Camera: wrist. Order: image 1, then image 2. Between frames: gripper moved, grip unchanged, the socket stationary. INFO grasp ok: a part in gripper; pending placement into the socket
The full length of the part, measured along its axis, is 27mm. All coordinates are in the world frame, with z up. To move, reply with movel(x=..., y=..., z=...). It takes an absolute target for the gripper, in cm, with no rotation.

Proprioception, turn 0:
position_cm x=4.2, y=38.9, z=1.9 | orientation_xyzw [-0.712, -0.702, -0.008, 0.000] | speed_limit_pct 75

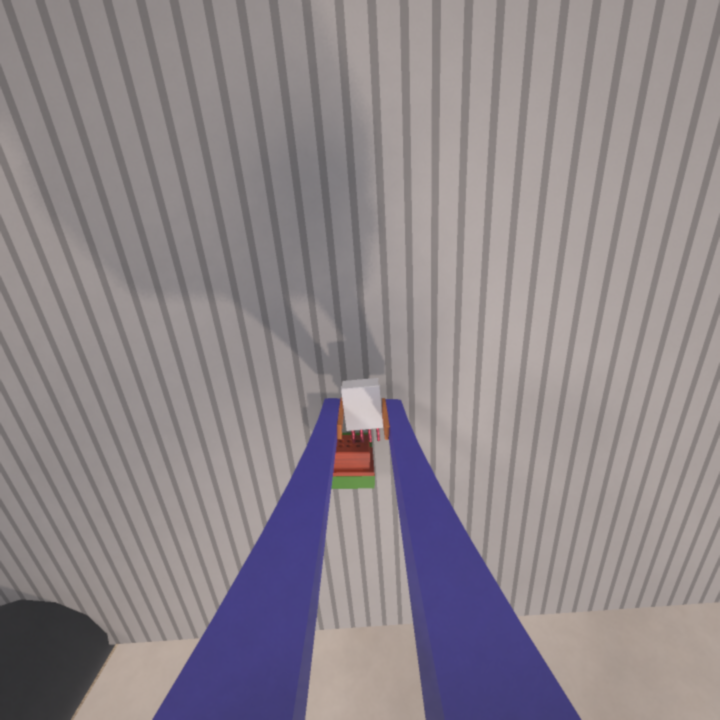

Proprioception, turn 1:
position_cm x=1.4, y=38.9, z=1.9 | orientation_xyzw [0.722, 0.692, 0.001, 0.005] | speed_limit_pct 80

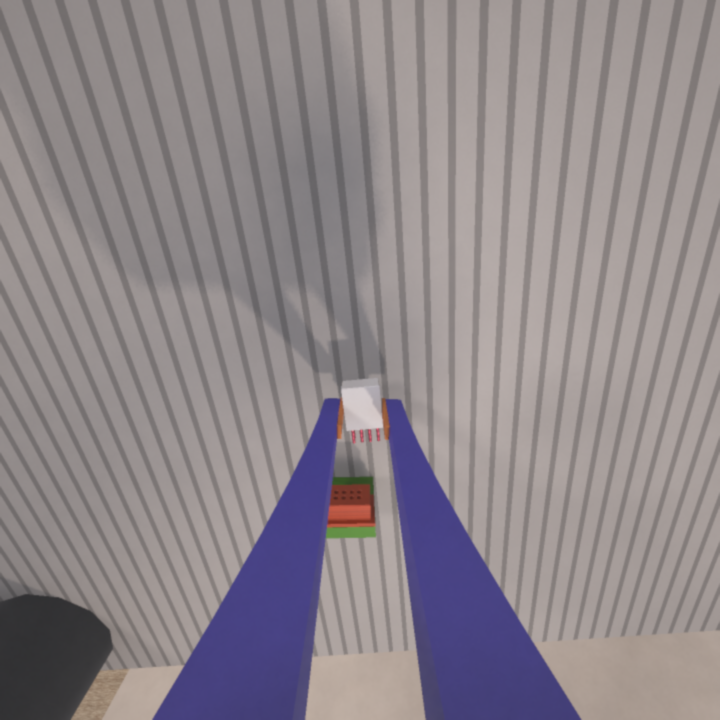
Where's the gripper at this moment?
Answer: x=1.4, y=38.9, z=1.9
